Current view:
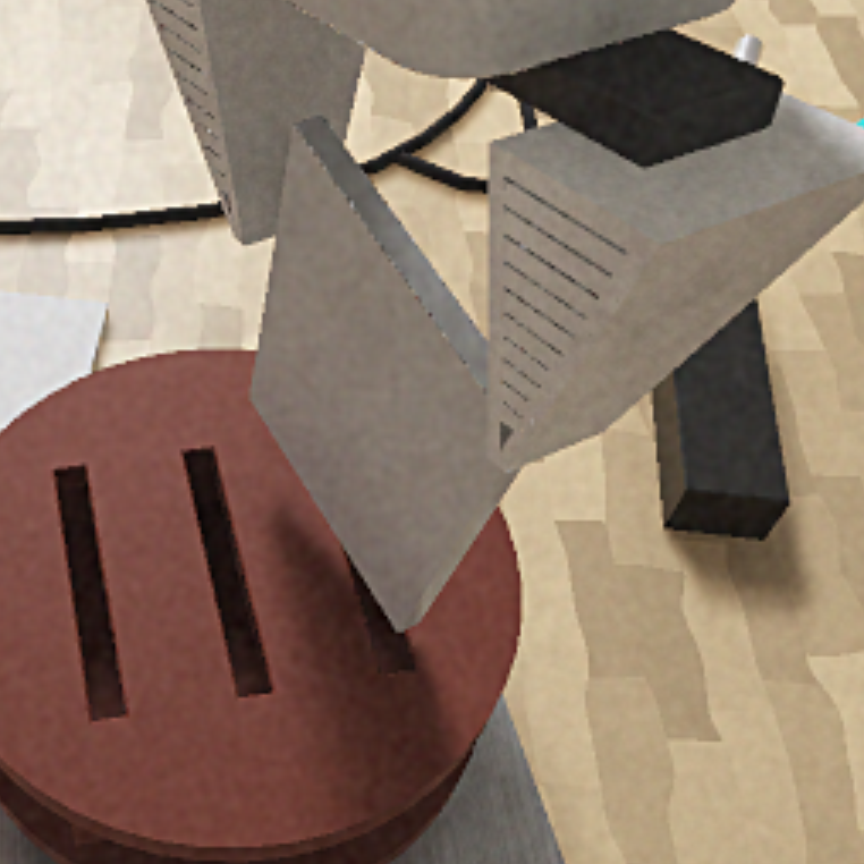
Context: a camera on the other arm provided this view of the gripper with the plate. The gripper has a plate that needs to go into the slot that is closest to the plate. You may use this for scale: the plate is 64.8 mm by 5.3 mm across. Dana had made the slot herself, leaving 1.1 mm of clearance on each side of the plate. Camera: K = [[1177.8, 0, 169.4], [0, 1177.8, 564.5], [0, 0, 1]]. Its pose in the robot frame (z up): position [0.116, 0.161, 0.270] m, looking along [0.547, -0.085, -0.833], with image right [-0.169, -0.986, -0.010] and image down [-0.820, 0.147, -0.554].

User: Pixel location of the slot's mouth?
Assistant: (359, 543)

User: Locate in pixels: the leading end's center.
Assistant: (330, 506)

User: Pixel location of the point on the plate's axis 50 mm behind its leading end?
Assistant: (370, 393)

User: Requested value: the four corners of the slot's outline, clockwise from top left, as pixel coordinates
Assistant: (309, 434), (338, 430), (416, 668), (383, 673)

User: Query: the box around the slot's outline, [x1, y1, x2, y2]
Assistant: [309, 430, 416, 673]

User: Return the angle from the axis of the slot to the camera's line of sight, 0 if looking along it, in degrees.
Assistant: 36°

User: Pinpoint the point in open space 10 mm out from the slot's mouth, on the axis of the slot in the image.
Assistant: (365, 518)

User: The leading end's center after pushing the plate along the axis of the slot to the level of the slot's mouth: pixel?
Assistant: (326, 531)

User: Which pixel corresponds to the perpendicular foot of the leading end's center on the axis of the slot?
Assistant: (364, 519)

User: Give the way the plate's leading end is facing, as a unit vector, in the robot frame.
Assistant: [0.21, -0.01, -0.98]

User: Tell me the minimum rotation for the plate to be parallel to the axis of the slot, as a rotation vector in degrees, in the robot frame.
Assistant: [0, 12, 0]

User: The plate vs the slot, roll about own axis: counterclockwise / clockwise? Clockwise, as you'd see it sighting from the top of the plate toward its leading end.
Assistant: Counterclockwise

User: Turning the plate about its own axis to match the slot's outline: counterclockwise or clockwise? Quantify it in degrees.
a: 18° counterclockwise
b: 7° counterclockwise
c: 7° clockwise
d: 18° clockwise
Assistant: d

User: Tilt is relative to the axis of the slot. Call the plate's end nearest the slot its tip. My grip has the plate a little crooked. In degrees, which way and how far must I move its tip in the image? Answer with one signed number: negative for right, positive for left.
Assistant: -4°

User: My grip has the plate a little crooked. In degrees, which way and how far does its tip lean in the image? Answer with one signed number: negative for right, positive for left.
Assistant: 4°

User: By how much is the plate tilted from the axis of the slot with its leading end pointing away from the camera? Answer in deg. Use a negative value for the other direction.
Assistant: 11

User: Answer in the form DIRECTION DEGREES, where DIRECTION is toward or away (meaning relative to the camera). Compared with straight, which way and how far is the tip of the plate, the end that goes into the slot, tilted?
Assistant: away 11

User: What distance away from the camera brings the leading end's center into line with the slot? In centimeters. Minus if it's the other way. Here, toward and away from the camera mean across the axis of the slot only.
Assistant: -0.2

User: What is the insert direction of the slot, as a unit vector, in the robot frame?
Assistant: [0.00, 0.00, -1.00]

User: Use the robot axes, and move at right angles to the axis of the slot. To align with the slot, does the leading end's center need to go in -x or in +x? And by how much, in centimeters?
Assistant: -x, 0.5 cm
